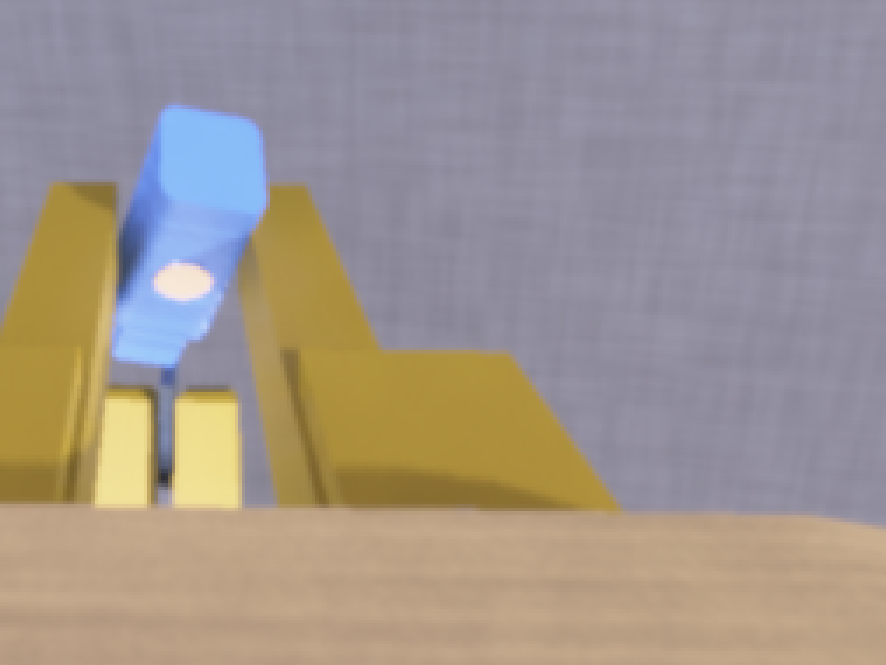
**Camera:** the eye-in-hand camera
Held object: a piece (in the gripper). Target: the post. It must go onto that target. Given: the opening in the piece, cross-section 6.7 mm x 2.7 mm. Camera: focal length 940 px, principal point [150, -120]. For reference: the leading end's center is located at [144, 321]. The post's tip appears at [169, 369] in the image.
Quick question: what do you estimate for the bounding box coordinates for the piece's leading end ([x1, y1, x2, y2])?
[112, 279, 174, 367]

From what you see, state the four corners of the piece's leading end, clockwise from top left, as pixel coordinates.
[117, 279], [174, 288], [174, 367], [112, 357]

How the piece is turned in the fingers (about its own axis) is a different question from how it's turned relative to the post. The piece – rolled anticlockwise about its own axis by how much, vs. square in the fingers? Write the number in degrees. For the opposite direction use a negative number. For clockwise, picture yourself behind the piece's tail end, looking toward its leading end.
-0.3

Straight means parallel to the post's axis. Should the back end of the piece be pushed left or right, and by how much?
Left, 13.4°

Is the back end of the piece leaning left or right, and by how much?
Right, 13.4°

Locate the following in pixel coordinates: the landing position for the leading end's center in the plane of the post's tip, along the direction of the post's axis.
[145, 368]

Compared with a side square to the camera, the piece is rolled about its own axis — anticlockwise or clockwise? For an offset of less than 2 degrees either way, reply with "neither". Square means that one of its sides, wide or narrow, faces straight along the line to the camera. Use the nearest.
anticlockwise

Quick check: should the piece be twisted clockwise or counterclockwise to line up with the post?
clockwise

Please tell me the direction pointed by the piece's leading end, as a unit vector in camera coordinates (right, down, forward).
[-0.23, 0.81, 0.53]

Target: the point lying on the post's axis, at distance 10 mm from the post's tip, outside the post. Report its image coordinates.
[169, 335]

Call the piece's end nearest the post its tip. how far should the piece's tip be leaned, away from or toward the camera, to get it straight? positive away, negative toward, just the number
-2.7°

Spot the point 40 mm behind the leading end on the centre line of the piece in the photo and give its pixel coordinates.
[204, 175]

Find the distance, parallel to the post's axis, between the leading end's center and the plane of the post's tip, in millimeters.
13.7 mm
